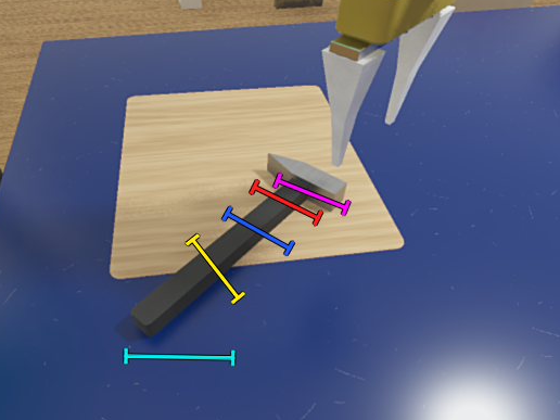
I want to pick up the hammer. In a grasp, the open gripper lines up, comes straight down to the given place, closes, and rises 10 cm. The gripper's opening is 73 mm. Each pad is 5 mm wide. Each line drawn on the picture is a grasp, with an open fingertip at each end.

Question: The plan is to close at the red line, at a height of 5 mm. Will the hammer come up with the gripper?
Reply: Yes.
